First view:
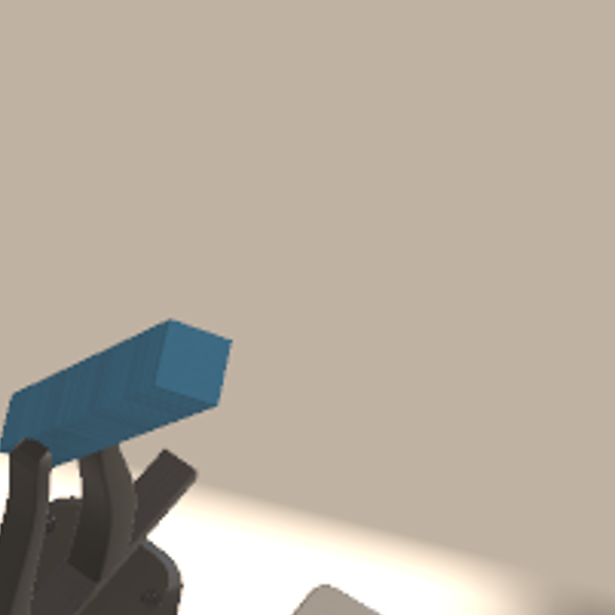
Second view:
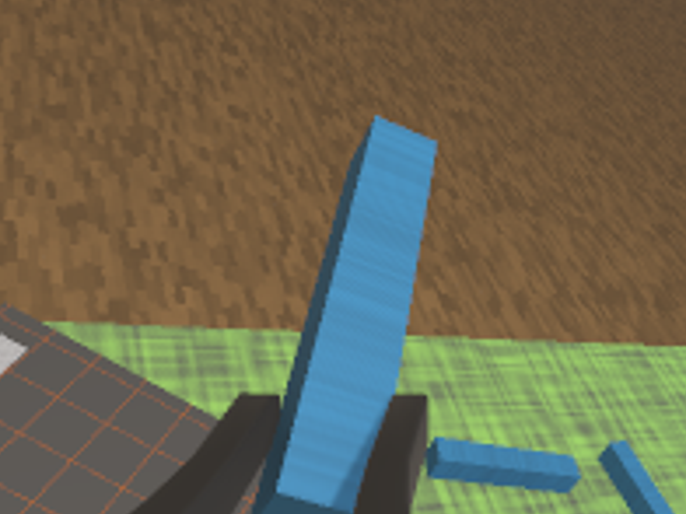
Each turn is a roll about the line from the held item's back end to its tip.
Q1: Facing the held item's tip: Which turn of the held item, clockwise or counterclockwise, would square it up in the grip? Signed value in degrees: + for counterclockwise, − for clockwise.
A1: -29.3
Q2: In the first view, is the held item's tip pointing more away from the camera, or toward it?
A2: toward
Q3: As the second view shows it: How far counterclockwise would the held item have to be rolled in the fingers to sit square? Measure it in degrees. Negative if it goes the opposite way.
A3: 29.3
